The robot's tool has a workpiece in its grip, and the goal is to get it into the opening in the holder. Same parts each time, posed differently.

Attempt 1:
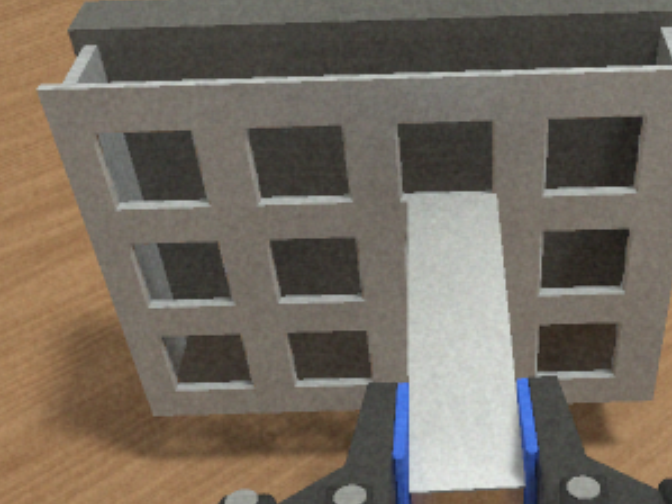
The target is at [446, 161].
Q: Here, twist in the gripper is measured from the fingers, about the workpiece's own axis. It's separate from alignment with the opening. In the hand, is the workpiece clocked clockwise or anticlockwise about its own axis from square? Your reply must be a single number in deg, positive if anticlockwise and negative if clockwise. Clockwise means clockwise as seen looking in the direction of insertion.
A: 0

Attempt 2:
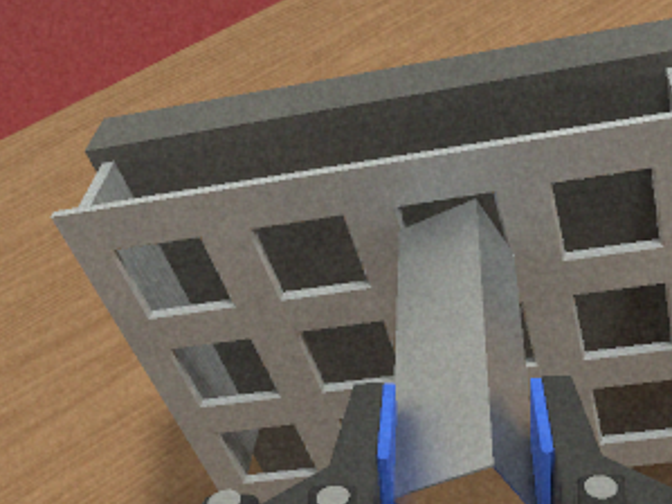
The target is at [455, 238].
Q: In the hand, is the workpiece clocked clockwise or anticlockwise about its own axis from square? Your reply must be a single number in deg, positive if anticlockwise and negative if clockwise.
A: +26

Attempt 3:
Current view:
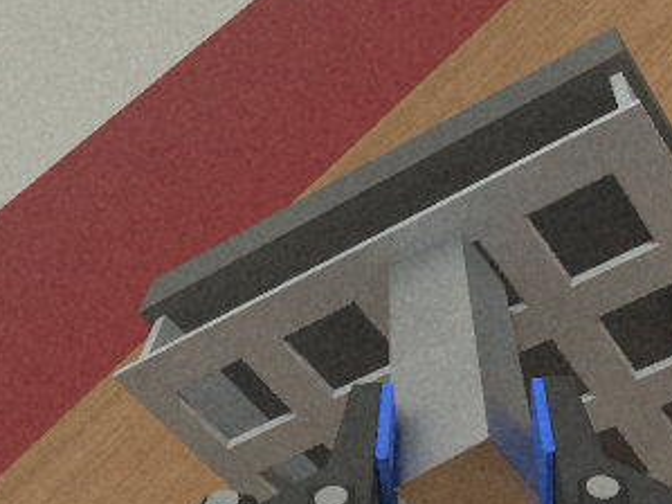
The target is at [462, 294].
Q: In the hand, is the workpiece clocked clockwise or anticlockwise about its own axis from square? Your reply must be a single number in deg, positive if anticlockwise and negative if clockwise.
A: +31

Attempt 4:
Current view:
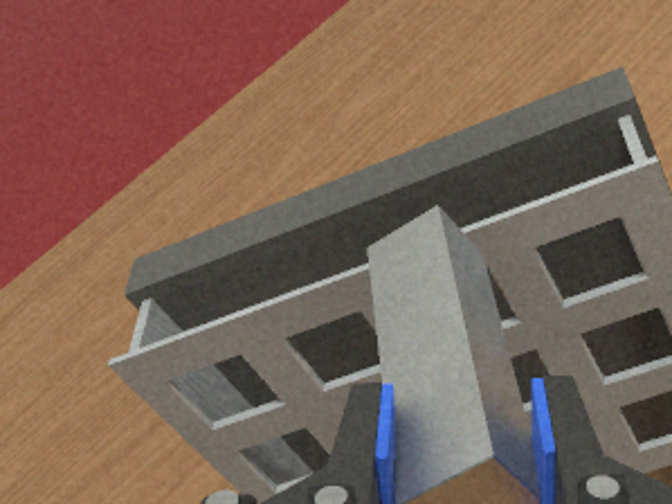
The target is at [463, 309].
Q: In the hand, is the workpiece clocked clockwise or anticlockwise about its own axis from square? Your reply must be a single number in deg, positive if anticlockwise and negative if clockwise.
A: +31

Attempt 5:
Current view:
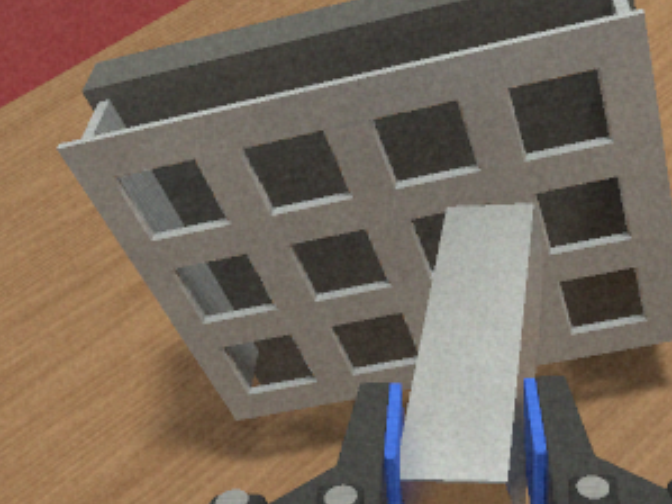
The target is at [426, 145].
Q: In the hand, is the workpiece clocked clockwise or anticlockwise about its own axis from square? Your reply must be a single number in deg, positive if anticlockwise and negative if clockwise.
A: +8

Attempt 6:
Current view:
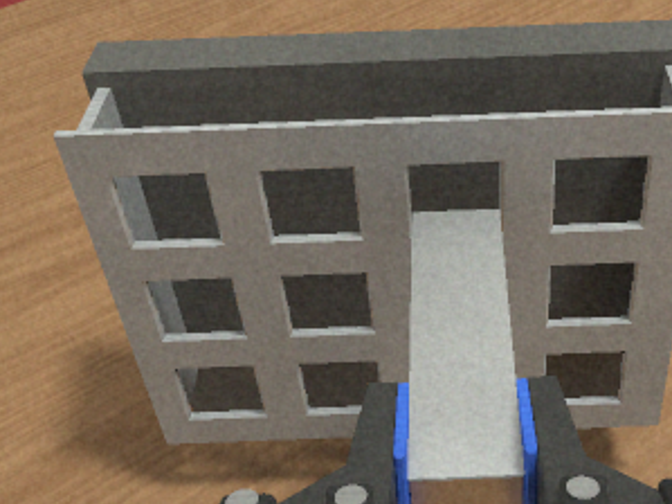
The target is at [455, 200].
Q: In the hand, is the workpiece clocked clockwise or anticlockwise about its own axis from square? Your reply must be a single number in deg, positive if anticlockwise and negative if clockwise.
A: 0

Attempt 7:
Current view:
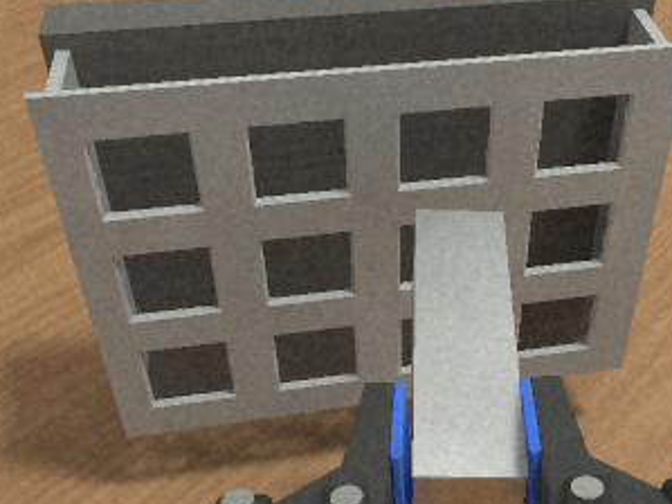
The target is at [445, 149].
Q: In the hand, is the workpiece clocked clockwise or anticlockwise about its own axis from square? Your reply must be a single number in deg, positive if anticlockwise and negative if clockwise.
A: -5

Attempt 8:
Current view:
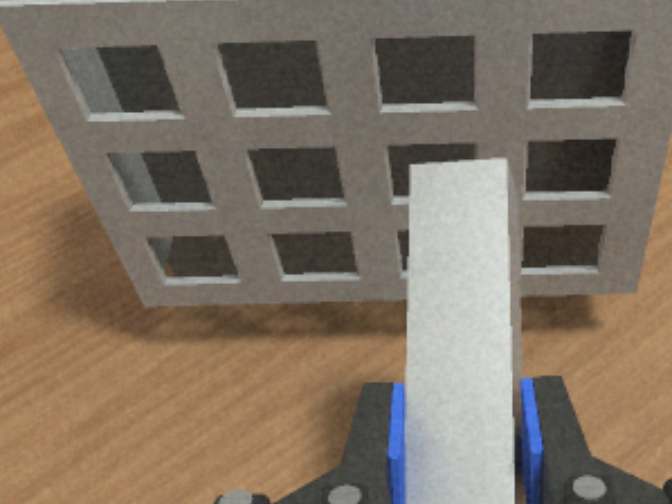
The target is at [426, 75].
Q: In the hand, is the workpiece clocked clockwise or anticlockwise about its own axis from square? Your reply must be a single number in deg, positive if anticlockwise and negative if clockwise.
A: +9
